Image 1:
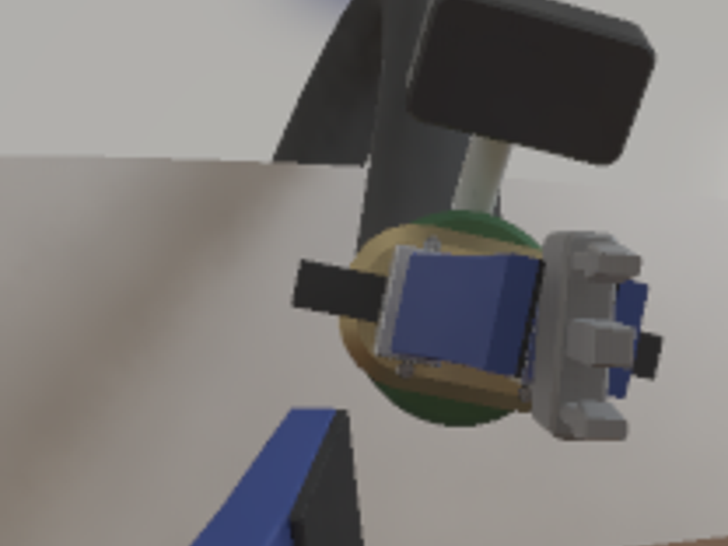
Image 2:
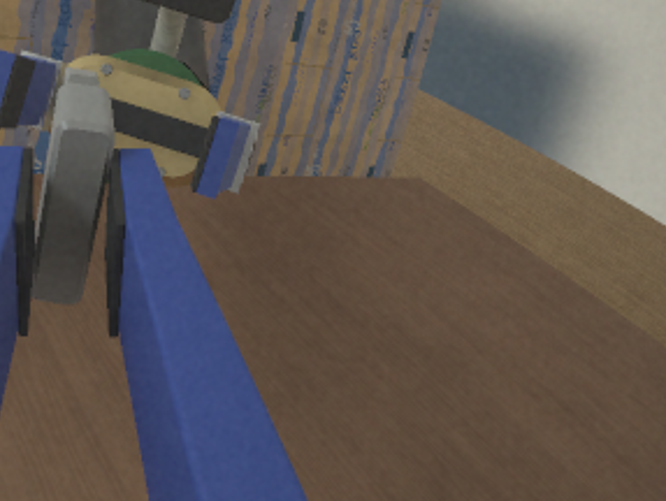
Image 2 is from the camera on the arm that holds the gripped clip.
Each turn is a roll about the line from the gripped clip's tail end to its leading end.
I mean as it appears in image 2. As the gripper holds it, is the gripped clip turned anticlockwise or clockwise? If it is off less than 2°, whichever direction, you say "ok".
clockwise
